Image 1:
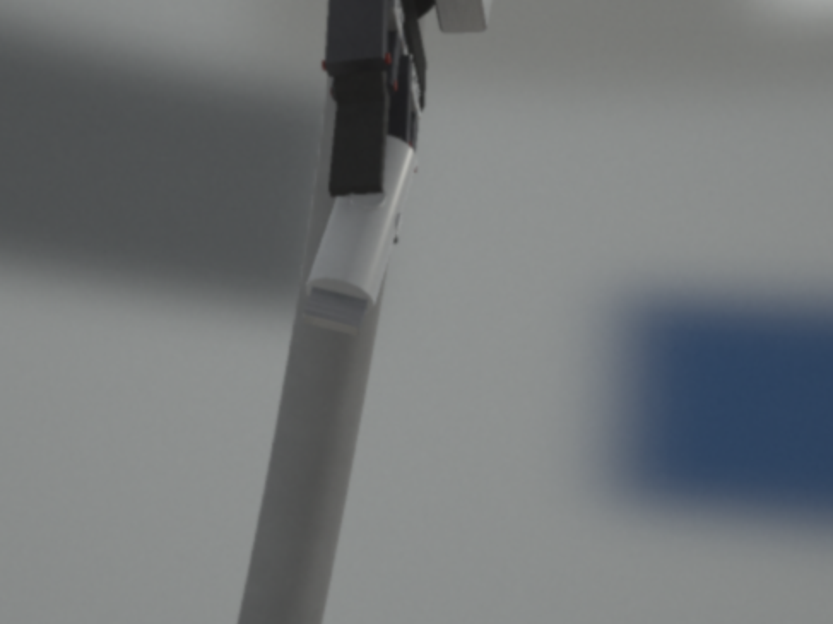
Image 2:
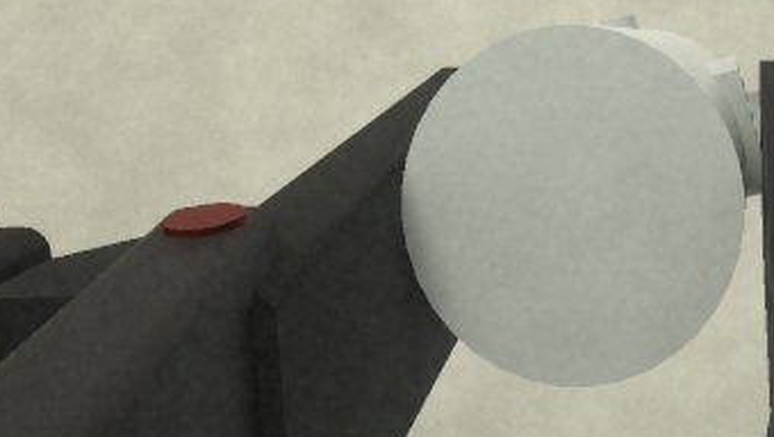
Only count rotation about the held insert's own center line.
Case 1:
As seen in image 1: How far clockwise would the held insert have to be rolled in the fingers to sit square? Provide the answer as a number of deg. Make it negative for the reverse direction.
-14.1

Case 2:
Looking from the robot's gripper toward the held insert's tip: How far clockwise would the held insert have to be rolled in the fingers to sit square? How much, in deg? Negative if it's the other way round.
14.1

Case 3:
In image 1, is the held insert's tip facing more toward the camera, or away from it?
toward

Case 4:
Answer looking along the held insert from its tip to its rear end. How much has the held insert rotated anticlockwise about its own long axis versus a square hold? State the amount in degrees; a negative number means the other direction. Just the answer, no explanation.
-14.1

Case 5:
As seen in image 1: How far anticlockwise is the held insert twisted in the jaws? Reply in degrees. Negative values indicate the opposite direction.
-14.1
